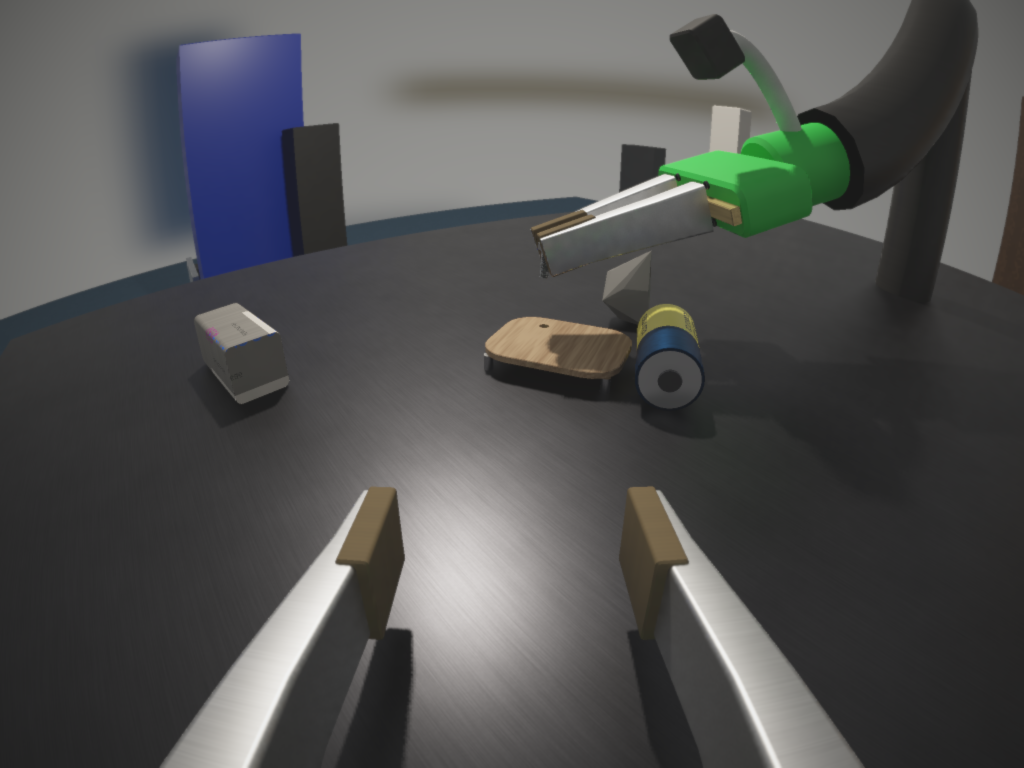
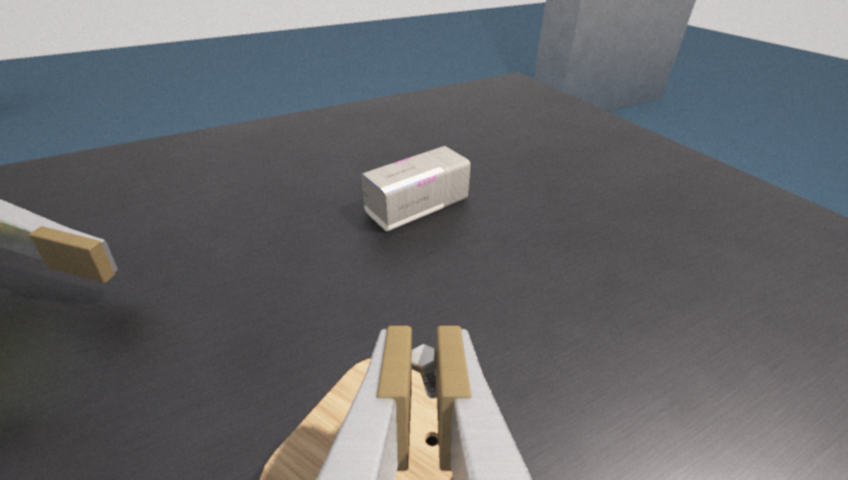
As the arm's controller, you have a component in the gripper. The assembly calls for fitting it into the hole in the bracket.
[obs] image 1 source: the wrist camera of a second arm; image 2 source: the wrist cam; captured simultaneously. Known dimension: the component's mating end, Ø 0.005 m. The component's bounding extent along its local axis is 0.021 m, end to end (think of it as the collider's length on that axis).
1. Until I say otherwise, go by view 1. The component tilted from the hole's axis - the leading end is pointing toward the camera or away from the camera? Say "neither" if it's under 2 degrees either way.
away
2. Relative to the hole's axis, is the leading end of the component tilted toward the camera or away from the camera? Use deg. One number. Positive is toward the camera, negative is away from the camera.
-9
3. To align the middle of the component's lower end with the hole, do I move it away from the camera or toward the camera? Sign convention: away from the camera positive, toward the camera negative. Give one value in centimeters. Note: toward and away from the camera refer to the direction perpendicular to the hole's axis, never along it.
+0.03
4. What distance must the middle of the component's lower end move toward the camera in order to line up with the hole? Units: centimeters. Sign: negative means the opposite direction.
-0.03
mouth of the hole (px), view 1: (544, 326)
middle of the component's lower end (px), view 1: (543, 276)
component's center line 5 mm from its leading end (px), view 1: (544, 268)
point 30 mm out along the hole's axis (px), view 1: (545, 276)
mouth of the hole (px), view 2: (432, 438)
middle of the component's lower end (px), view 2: (433, 392)
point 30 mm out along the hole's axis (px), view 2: (433, 395)
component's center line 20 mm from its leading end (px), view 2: (423, 357)
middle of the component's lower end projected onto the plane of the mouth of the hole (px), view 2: (432, 435)
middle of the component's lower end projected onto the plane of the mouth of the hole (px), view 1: (542, 326)
